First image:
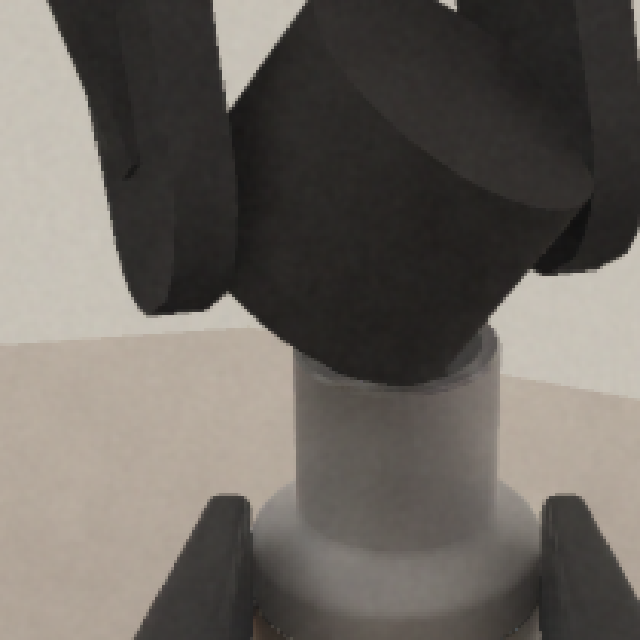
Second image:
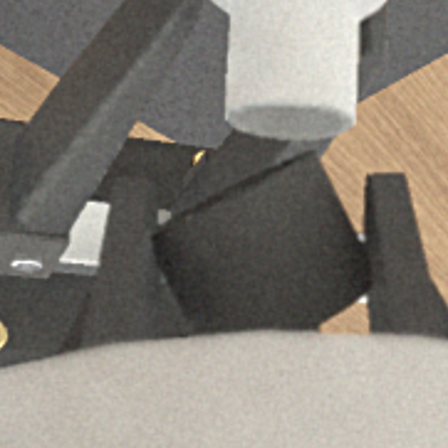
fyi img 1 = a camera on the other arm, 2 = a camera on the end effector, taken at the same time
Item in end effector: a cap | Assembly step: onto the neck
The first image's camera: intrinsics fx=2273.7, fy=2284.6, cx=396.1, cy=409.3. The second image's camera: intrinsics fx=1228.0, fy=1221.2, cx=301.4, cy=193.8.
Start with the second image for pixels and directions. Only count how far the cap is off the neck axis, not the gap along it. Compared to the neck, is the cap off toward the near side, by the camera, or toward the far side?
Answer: Toward the far side, 2.2 mm.
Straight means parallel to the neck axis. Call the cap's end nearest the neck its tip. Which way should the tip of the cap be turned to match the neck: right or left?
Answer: Right
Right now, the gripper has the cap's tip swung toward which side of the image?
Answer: Left
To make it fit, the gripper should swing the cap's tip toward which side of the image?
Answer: Right
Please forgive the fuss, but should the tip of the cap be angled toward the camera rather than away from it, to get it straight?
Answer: No
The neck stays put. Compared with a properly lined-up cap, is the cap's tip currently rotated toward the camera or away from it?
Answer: The tip is rotated 18° toward the camera.
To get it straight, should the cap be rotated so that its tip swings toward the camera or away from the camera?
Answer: Away from the camera
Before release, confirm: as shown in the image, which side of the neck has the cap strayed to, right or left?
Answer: Left
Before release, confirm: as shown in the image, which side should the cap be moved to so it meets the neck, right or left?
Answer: Right
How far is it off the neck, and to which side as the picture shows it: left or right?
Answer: 5.8 mm to the left
